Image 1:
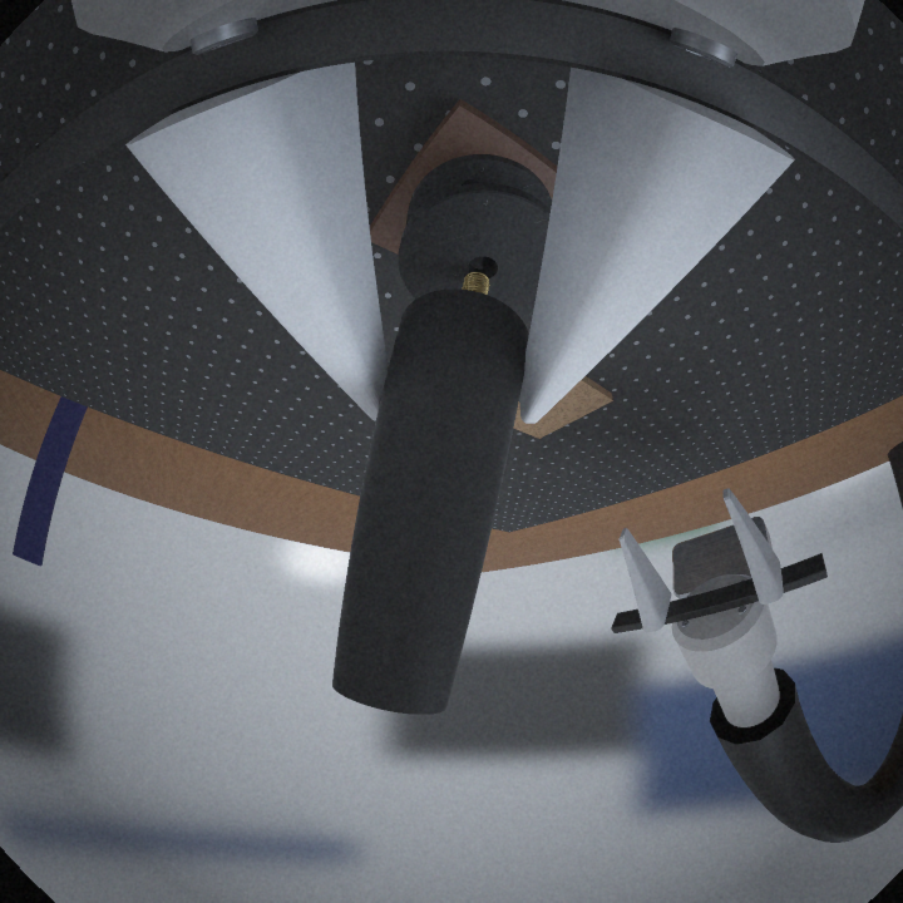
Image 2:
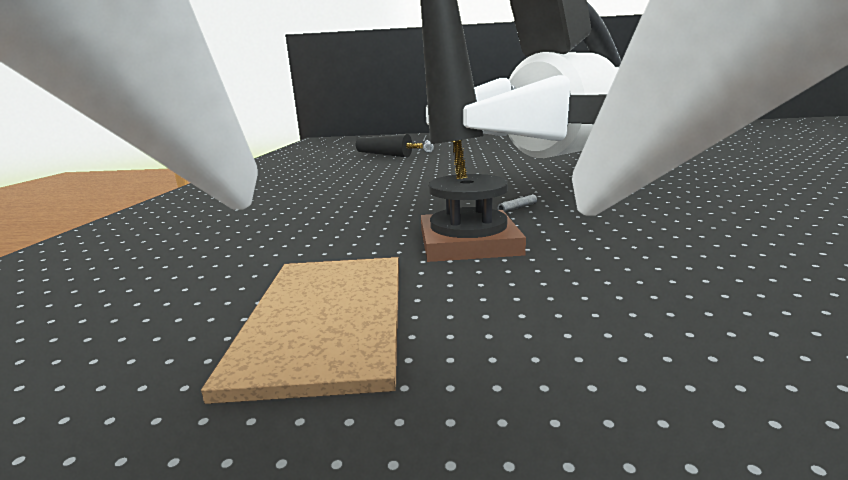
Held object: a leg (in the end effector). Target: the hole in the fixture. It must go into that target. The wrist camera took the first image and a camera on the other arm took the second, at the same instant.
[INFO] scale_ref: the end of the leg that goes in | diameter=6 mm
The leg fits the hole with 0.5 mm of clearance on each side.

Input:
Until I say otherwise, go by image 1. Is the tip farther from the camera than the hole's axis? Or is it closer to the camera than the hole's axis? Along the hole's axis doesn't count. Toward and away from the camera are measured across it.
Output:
Farther
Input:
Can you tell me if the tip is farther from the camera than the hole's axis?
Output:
Yes
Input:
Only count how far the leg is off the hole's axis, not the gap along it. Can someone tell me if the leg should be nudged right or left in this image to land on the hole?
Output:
It should be nudged right.
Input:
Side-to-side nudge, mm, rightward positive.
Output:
1.4 mm
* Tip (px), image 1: (477, 281)
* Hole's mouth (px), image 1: (482, 268)
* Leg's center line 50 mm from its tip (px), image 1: (432, 482)
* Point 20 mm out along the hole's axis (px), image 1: (485, 328)
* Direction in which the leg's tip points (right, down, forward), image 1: [0.17, -0.89, 0.43]
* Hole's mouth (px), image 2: (466, 181)
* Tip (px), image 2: (461, 178)
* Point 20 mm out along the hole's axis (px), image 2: (466, 141)
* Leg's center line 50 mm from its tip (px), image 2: (448, 74)
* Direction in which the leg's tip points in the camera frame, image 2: [0.15, 0.96, 0.22]
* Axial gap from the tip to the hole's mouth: 2.1 mm
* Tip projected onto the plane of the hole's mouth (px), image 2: (461, 182)
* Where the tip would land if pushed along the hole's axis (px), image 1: (477, 275)
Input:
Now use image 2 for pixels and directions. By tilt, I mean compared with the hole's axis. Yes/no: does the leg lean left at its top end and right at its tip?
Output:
yes
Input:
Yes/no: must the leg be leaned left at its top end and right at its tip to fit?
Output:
no
